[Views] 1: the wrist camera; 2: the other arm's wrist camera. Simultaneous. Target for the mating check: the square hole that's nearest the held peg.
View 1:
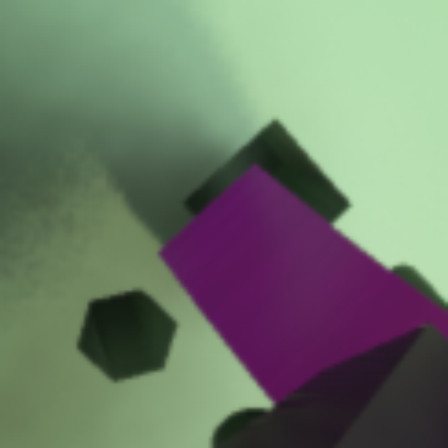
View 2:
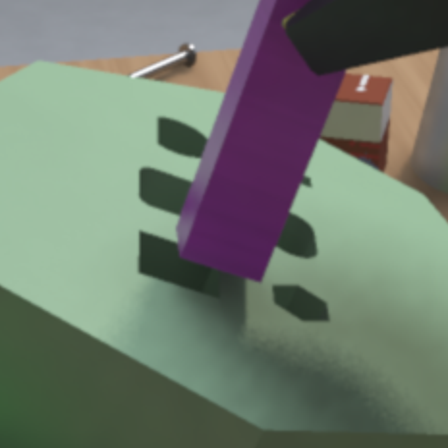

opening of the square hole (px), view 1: (269, 204)
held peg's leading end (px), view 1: (245, 249)
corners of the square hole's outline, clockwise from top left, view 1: (181, 203), (275, 116), (352, 204), (264, 288)
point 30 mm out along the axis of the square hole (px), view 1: (359, 275)
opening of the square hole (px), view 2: (179, 263)
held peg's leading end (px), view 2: (217, 255)
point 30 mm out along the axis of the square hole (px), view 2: (235, 127)
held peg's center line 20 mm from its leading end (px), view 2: (254, 158)
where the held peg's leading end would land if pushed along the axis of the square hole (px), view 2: (209, 272)
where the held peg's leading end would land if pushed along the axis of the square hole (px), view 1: (236, 240)

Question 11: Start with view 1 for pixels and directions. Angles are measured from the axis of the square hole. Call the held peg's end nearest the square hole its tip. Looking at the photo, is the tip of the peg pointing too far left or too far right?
It's pointing too far left.

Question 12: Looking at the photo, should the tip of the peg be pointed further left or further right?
It should be pointed further right.

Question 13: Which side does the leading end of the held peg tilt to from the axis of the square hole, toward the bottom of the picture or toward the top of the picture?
up

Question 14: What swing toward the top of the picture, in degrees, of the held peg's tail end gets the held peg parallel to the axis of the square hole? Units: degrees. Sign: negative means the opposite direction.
7

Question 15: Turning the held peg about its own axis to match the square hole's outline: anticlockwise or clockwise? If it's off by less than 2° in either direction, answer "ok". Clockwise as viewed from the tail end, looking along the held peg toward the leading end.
ok

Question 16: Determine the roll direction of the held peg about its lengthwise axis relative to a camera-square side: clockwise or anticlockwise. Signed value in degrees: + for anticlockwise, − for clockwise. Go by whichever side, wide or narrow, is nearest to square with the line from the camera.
0

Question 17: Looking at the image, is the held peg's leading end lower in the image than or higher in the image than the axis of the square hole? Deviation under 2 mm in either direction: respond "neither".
lower

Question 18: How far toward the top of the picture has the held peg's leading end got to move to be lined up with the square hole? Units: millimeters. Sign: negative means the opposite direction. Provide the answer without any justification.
4.5

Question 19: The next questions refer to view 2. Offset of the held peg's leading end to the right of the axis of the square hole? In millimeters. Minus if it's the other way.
6.1

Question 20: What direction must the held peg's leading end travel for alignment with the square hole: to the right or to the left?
left
